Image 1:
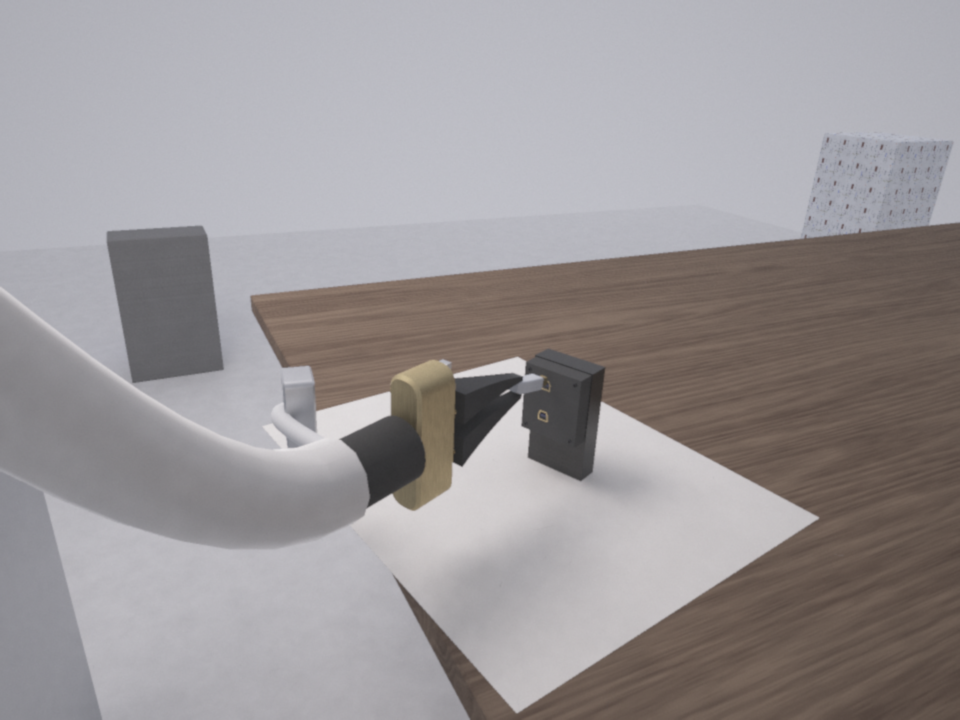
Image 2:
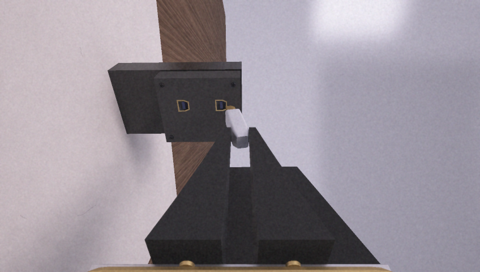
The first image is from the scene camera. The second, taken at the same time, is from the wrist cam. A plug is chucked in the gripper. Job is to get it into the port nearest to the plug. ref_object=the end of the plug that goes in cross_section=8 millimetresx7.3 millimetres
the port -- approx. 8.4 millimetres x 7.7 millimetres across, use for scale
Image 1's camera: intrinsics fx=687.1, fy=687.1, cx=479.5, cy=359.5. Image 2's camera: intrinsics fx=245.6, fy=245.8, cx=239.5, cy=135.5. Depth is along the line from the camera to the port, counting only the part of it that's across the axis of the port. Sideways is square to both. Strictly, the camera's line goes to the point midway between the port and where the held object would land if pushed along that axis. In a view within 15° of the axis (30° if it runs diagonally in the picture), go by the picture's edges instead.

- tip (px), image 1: x=543, y=380
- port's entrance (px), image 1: x=545, y=385
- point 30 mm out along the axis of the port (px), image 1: x=526, y=396
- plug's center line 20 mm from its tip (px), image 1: x=531, y=382
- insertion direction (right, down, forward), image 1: [0.63, -0.29, 0.72]
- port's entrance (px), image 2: x=221, y=105
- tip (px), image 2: x=230, y=110
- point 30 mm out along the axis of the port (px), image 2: x=218, y=123
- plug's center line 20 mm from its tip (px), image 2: x=234, y=121
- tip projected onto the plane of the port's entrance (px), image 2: x=230, y=107
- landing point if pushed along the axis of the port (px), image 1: x=547, y=378
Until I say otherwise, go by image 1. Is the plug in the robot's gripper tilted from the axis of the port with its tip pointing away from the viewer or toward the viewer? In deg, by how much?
away, 8°
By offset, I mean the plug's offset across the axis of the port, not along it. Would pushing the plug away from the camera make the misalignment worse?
No
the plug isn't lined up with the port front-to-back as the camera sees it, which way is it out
forward, toward the camera
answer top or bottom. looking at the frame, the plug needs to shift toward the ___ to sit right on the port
bottom
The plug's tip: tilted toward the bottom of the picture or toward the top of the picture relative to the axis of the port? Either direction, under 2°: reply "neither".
down
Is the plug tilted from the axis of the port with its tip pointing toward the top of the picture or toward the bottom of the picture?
down
